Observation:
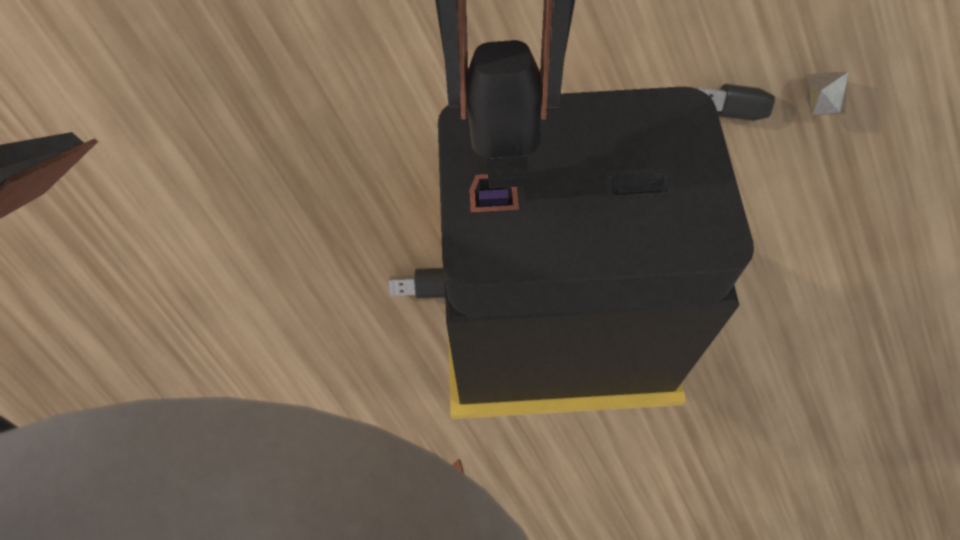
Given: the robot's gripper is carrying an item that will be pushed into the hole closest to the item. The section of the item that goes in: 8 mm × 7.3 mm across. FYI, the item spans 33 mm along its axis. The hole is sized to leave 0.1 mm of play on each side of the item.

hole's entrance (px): [493, 192]
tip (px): [507, 173]
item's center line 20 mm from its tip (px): [504, 109]
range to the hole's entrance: 15.2 cm
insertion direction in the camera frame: [0.02, 0.46, 0.89]
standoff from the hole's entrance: 6.1 mm
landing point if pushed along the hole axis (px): [506, 190]
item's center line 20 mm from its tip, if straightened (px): [508, 110]
